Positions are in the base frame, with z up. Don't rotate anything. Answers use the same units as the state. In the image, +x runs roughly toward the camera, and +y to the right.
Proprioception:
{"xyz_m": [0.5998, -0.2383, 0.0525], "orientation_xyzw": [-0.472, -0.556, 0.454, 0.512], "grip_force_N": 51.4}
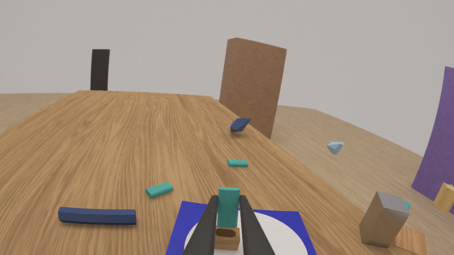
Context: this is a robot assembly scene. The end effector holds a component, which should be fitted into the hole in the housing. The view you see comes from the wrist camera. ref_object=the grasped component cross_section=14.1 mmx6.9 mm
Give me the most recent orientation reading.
[-0.472, -0.556, 0.454, 0.512]
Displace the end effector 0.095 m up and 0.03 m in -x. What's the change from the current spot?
[-0.0300, 0.0000, 0.0950]
